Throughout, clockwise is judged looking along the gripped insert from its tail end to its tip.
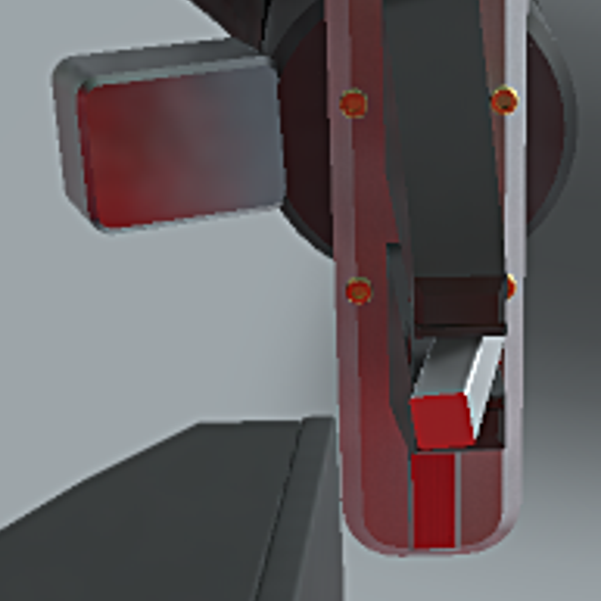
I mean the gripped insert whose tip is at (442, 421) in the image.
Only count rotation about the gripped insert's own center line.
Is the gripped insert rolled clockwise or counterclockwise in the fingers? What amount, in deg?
9 degrees clockwise
